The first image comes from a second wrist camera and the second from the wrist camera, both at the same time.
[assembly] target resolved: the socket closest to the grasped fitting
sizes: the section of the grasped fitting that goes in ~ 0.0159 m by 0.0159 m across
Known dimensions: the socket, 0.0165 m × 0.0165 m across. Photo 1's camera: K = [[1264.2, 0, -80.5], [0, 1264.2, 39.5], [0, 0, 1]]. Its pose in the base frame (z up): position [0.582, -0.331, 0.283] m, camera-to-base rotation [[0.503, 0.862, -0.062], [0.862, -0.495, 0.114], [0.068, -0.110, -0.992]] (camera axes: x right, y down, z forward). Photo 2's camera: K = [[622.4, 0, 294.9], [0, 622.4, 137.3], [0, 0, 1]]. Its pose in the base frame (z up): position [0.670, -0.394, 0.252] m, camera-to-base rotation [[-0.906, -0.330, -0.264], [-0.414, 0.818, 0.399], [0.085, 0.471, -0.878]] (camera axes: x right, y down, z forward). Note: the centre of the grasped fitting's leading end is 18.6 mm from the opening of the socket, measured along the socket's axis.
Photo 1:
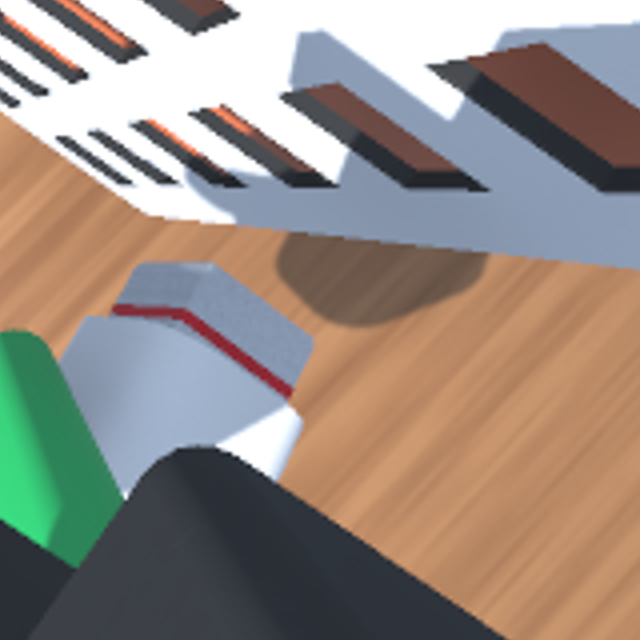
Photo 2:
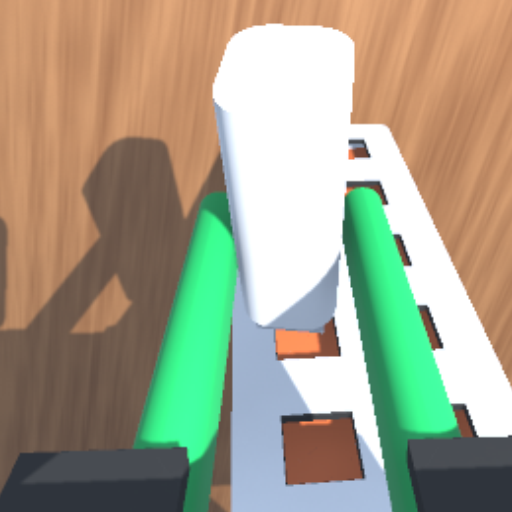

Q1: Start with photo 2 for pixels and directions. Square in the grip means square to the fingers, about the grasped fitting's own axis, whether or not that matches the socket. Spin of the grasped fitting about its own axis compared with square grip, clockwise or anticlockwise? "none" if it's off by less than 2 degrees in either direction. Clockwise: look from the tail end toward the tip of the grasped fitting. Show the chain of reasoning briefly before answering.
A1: Across its tip, its midline runs from (263, 301) to (324, 306)
Square in the fingers, that would run from (263, 304) to (324, 302)
So it's rolled about 7° clockwise
Final answer: Clockwise
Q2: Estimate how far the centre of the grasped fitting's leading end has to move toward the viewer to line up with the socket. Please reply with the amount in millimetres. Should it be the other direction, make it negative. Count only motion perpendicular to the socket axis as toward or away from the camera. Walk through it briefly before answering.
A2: Photo 2: tip at (293, 303), socket at (306, 333)
Photo 1: tip at (224, 298), socket at (259, 148)
Let g be the gap along the axis, d the offset away from photo 2's camera, and s the offset to the right in photo 2
s ≈ -3.3 mm
In photo 2 it looks 7.0 mm out along the axis: 0.7 g + 0.71 d + 0.01 s = 7.0
In photo 1 it looks 16.8 mm out along the axis: 0.98 g + 0.19 d - 0.07 s = 16.8
Solving: g = 18.5 mm, d = -8.4 mm
Final answer: -8.4
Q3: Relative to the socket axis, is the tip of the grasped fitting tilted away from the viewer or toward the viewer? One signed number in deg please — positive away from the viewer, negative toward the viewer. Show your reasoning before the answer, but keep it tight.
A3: Tip at (293, 303)
50 mm back along its center line: (289, 151)
If it were straight, that would be at (293, 122)
The difference has a component of 24.3 px toward the viewer
At about 2.33 px/mm, that's 24.3 / 2.33 = 10.4 mm
Its tail end leans asin(10.4 / 50) = 12° that way, so its tip points away from the viewer
Final answer: 12
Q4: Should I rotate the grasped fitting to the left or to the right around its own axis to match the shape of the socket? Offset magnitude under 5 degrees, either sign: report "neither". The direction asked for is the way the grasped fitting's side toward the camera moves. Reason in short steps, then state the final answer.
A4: Across its tip, its midline runs from (263, 301) to (324, 306)
Matched to the socket, that would run from (263, 306) to (324, 301)
So it's rolled about 11° to the left
Final answer: Right
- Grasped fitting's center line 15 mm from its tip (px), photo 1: (165, 412)
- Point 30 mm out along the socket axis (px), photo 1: (125, 350)
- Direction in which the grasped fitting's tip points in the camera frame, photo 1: [0.52, -0.79, 0.33]
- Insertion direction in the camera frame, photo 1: [0.58, -0.81, 0.13]
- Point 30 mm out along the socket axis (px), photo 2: (307, 245)
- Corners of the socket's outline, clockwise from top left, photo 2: (274, 313), (332, 310), (340, 355), (277, 359)
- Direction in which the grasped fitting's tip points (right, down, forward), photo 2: [0.02, 0.76, 0.64]
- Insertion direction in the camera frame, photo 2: [0.00, 0.88, 0.47]
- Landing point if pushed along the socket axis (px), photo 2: (293, 357)
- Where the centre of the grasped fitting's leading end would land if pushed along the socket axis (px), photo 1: (310, 166)
